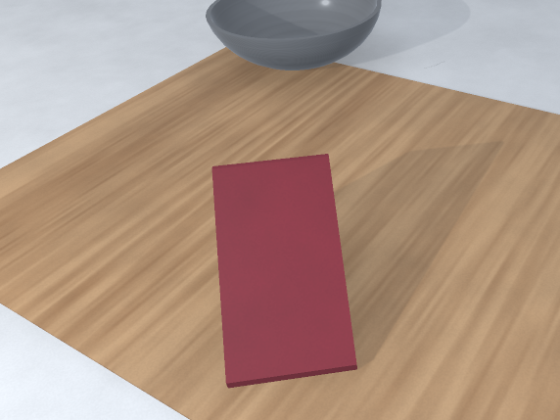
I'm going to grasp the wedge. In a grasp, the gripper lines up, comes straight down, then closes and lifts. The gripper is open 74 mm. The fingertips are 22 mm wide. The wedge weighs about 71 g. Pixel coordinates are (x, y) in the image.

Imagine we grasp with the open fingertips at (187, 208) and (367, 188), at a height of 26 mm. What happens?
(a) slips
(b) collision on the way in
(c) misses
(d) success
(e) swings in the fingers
d
